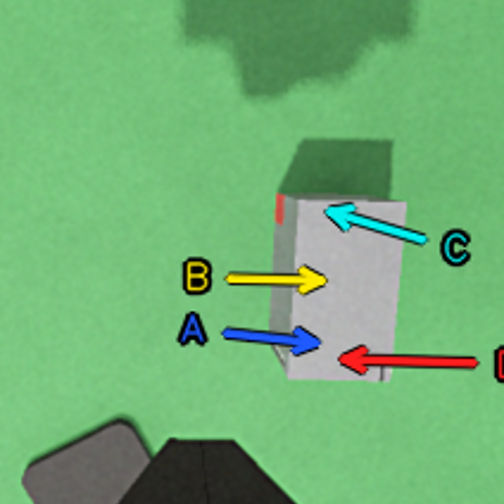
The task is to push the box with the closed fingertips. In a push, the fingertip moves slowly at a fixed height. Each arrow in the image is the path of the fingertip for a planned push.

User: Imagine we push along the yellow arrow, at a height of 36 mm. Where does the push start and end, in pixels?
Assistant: From [230, 278] to [321, 280]

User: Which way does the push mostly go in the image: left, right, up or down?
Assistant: right

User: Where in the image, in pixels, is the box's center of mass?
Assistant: [328, 280]

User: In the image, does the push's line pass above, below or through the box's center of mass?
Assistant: Through it

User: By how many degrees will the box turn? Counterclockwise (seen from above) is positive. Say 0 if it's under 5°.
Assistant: 0
